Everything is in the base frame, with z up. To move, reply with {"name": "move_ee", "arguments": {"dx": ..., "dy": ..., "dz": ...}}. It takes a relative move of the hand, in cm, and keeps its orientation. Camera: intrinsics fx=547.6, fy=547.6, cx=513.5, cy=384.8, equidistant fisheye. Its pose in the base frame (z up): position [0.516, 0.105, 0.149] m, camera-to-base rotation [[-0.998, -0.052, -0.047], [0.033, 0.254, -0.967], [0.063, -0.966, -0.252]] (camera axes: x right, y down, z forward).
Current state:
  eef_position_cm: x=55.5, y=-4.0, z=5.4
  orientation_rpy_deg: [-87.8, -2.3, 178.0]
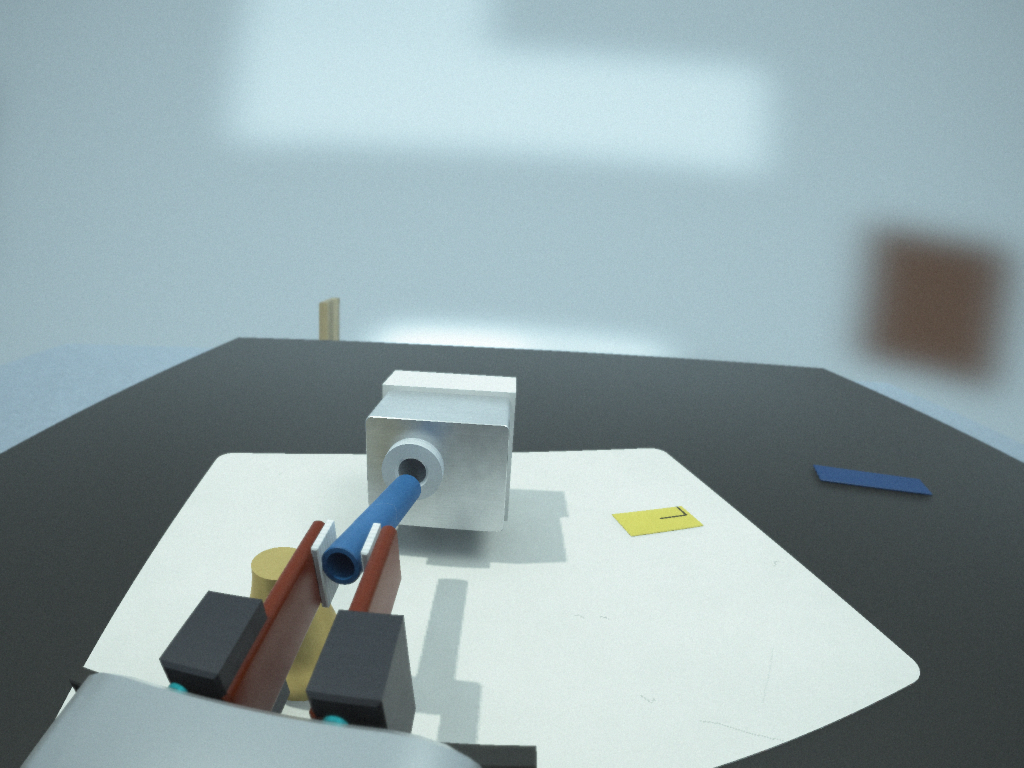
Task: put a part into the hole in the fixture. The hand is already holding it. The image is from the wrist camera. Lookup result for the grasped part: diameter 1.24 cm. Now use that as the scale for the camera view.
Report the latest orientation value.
[-87.8, -2.3, 178.0]
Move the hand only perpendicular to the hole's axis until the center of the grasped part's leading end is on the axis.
{"name": "move_ee", "arguments": {"dx": 0.0, "dy": 0.0, "dz": 0.2}}
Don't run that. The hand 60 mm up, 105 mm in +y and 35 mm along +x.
{"name": "move_ee", "arguments": {"dx": 3.5, "dy": 10.5, "dz": 6.0}}
